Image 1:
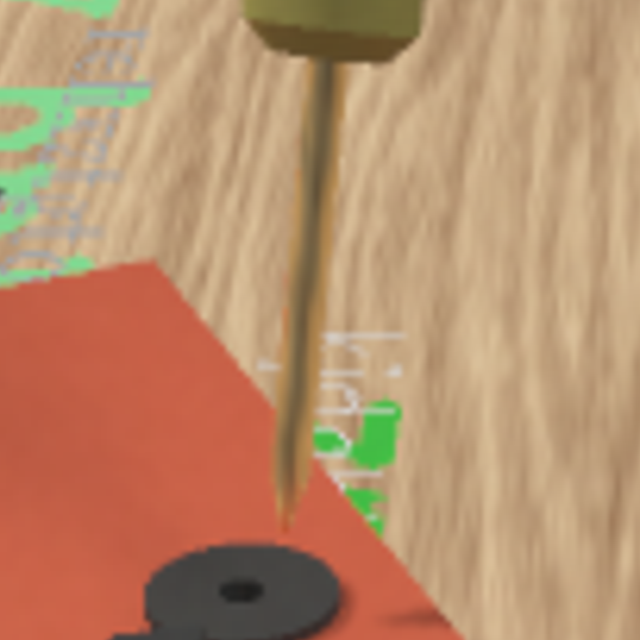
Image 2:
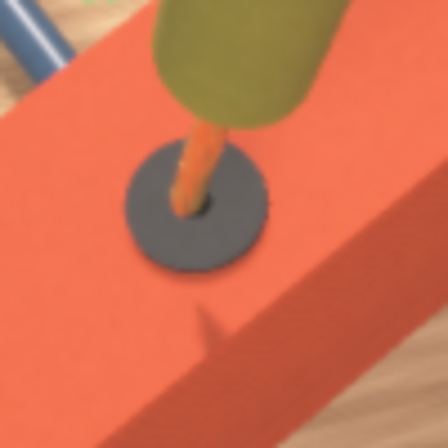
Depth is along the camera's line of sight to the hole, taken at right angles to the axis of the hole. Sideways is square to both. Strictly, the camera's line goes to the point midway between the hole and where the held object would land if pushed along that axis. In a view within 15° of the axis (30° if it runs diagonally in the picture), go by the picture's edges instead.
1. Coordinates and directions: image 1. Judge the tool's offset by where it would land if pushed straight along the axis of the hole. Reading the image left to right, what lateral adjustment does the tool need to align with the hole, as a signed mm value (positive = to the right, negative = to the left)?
-3.1 mm
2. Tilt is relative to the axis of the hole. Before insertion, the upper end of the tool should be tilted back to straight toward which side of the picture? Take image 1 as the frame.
Left
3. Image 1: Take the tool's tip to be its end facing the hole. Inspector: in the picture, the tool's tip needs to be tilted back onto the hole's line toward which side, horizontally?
Right
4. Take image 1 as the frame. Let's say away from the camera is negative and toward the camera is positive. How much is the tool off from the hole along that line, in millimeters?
+1.4 mm
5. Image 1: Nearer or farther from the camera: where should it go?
farther
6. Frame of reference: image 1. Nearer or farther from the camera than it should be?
nearer
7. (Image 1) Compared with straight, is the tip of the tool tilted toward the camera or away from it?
The tip is tilted 18.1° toward the camera.
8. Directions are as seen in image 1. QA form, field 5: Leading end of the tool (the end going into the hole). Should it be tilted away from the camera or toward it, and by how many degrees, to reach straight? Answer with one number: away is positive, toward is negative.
18.1°
